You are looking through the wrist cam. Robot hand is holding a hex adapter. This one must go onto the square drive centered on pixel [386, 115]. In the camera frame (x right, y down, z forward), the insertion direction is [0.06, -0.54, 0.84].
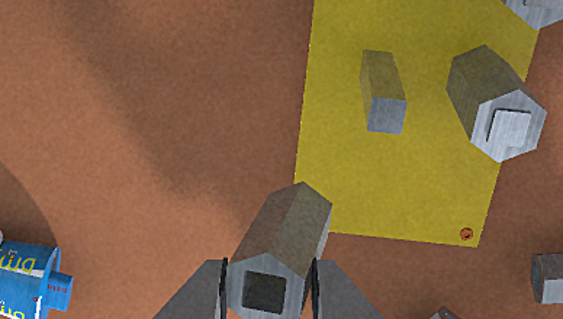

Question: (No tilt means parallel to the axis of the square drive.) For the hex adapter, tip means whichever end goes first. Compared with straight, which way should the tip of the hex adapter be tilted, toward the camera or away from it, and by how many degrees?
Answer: Toward the camera, 5°
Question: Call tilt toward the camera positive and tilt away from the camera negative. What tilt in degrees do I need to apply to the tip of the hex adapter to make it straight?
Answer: +5°
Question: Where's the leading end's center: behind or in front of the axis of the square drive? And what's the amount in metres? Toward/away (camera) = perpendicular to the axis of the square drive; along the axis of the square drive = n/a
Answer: behind, 0.0255 m
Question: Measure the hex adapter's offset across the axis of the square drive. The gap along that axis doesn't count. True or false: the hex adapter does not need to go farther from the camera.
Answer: True
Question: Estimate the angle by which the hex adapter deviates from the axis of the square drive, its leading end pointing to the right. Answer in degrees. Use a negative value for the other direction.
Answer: 8
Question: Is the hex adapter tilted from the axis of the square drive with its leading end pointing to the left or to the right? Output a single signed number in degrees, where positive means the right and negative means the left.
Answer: 8
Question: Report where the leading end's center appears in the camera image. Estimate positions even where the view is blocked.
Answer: (299, 214)
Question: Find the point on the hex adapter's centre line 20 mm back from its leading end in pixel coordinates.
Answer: (285, 244)
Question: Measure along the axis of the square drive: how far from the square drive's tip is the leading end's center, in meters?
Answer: 0.0049 m
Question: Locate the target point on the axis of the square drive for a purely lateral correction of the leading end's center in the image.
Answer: (388, 122)
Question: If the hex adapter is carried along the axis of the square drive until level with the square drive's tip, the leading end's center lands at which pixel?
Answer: (299, 206)
